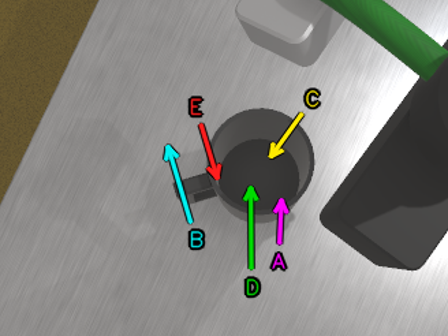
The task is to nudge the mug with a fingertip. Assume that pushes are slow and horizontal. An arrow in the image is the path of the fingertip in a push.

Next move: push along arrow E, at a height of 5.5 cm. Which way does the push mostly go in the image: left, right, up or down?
down

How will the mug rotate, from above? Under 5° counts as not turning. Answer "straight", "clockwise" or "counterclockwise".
counterclockwise
